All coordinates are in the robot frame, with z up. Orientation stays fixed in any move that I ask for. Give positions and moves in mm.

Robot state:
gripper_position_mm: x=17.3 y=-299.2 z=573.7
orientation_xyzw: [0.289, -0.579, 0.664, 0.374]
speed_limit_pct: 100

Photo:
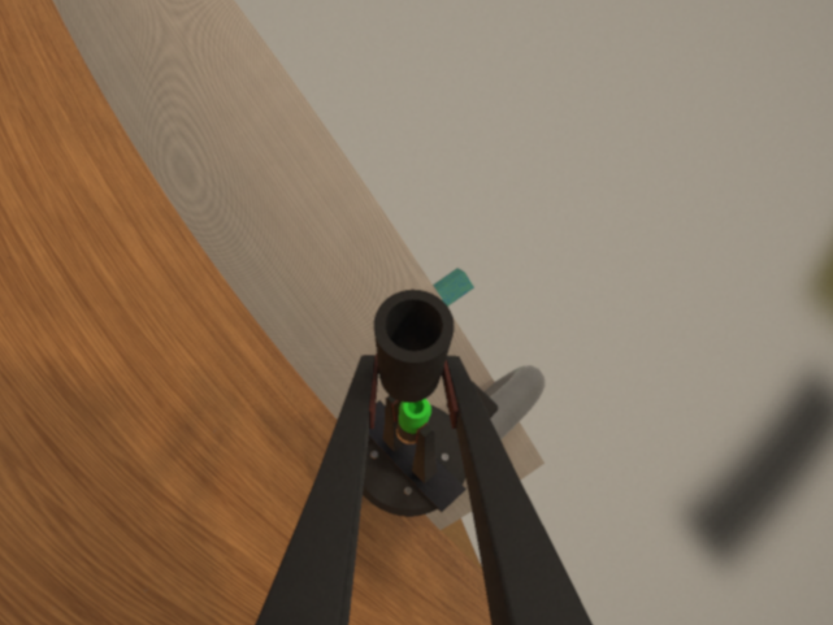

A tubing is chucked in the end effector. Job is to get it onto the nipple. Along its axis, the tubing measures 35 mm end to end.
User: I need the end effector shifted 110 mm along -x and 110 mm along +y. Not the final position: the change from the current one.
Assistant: x=-110.0 y=110.0 z=0.0
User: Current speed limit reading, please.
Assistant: 100%
